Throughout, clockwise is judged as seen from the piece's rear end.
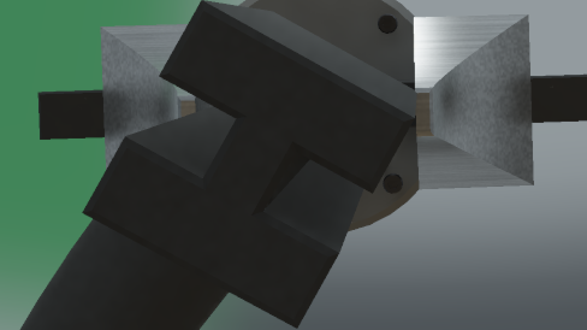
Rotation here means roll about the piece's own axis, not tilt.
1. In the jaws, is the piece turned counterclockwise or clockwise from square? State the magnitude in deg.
31.0 degrees counterclockwise

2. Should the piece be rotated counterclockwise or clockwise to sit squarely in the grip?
clockwise

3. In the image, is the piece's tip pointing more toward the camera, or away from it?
toward
